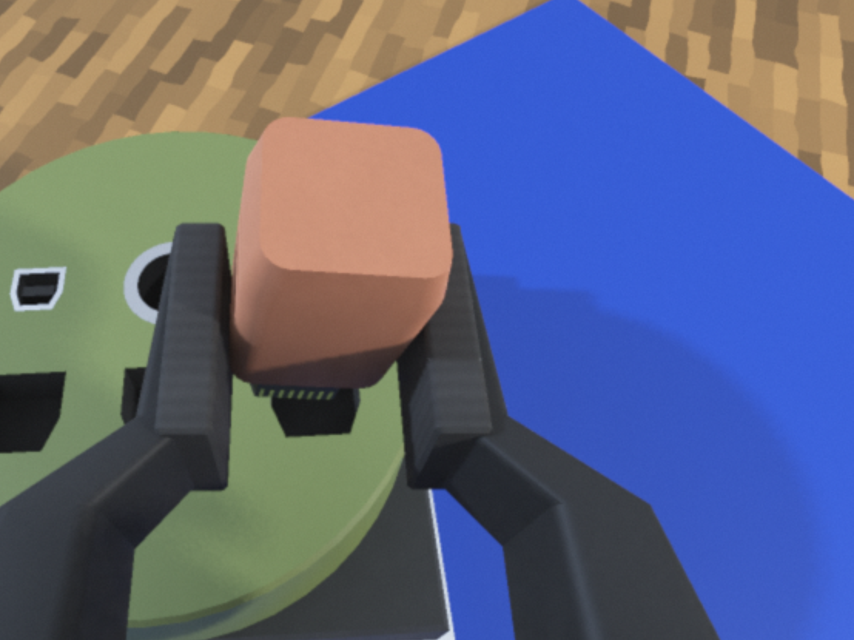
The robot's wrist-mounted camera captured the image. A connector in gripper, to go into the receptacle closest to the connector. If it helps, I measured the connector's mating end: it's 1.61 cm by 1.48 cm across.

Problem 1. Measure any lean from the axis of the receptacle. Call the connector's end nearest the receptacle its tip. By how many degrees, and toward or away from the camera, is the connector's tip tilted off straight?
6 degrees, away from the camera.

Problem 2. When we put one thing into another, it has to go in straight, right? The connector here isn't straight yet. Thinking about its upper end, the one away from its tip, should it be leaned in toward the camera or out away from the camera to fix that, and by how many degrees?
Out away from the camera, 6 degrees.

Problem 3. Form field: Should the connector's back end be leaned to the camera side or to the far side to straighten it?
The back end should be leaned 6° to the far side.

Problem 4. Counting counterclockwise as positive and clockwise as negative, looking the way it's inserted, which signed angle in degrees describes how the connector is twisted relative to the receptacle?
-3°

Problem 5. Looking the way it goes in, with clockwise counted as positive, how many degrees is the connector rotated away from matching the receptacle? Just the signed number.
+3

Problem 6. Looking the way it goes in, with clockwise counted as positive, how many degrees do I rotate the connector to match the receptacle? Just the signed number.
-3

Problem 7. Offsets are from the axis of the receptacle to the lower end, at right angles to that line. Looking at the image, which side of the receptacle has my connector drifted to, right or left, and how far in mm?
Left, 3.5 mm

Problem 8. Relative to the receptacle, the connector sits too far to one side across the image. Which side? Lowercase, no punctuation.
left

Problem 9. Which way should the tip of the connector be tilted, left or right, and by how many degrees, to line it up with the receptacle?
Right, 9 degrees

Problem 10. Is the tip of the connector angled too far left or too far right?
Too far left

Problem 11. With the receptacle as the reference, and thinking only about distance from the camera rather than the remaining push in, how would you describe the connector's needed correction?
Further from the camera
